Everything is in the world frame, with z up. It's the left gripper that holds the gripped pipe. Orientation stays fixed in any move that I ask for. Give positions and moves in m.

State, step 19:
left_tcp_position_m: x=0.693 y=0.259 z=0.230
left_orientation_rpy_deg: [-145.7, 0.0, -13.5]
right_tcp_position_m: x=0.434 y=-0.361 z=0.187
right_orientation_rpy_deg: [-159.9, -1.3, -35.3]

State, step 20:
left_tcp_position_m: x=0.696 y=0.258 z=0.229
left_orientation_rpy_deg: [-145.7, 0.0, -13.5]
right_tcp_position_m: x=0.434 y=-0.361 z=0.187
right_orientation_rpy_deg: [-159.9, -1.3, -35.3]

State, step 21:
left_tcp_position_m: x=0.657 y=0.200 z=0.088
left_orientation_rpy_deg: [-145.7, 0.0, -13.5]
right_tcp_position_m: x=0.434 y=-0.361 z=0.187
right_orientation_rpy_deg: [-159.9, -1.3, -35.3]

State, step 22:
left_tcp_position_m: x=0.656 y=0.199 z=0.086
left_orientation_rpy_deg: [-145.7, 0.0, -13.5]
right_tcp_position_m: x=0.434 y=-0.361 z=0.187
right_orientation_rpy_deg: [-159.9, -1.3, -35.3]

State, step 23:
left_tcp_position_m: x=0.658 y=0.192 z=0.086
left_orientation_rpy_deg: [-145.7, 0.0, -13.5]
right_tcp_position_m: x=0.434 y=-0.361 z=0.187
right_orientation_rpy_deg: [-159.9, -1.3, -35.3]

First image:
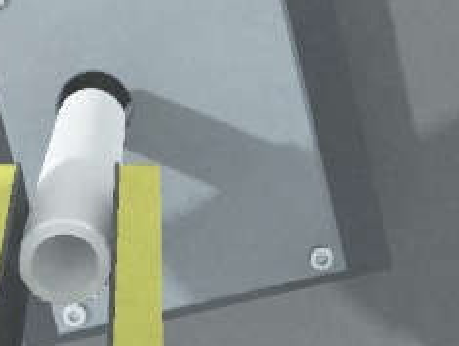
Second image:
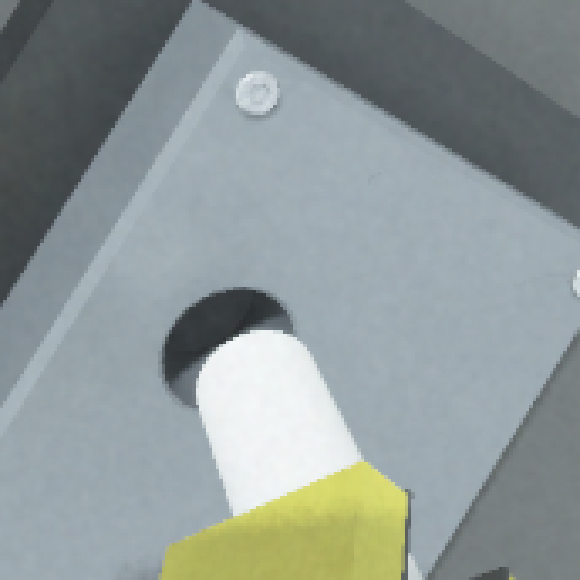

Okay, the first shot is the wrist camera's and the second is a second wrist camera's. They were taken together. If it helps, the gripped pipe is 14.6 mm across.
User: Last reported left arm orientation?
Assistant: [-145.7, 0.0, -13.5]
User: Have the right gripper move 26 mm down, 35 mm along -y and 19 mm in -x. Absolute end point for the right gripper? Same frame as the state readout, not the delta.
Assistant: x=0.415 y=-0.396 z=0.161
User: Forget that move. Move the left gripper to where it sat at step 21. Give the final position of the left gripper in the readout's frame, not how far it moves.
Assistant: x=0.657 y=0.200 z=0.088
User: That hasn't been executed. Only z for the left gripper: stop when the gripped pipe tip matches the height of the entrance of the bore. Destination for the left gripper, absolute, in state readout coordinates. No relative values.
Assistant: x=0.658 y=0.192 z=0.077
